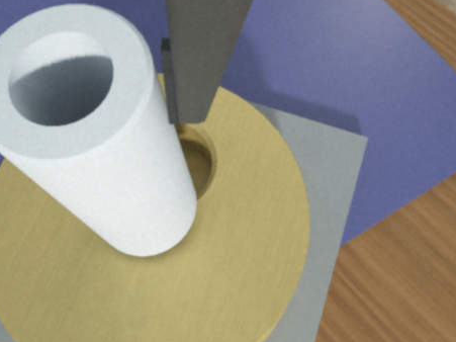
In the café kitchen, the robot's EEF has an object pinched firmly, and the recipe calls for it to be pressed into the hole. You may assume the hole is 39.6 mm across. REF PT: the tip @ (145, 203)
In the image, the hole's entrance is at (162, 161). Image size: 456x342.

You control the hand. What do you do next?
Swing the object's back end 4.0° right and 3.8° away from the camera, pivoting on its tip. Move the object 1.1 cm right and 1.7 cm away from the camera. Then push it straight in.
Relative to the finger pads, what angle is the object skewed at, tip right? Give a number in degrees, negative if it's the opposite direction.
4.2
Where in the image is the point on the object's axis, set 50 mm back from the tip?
(114, 157)
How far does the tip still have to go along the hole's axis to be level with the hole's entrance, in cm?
0.5 cm
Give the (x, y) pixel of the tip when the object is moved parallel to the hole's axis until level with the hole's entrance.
(147, 208)
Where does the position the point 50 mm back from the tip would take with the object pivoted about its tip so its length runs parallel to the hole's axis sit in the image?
(123, 144)
